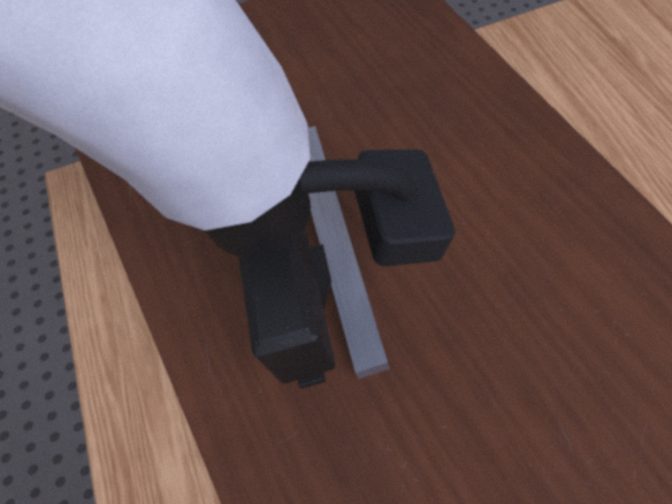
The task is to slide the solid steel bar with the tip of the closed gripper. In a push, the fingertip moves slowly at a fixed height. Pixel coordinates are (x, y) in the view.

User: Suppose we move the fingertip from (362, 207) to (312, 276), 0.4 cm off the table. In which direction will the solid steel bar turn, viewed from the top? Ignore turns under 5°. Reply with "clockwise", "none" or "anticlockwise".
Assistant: none
